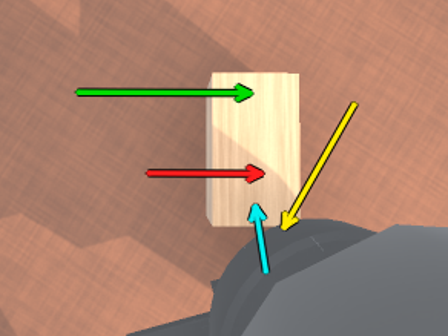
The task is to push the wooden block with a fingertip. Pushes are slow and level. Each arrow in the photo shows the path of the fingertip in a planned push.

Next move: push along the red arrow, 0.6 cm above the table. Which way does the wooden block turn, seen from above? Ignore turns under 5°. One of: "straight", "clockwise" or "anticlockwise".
anticlockwise
